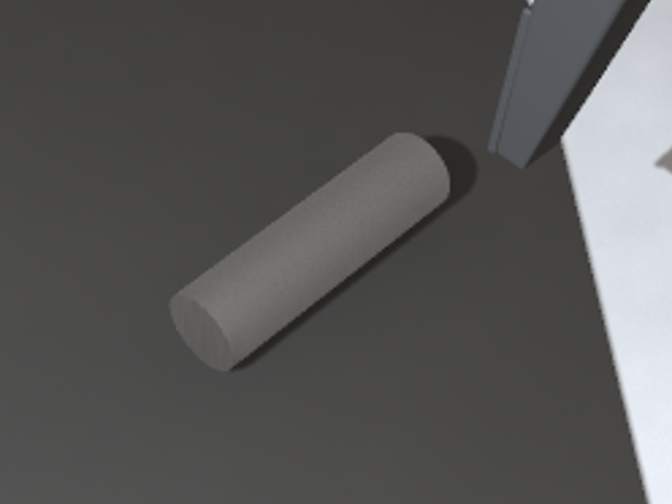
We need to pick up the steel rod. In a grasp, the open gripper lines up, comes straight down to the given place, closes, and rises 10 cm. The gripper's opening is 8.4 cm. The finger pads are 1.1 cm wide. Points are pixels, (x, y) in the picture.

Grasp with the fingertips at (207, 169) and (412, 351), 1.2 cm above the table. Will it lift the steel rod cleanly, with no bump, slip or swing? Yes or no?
Yes
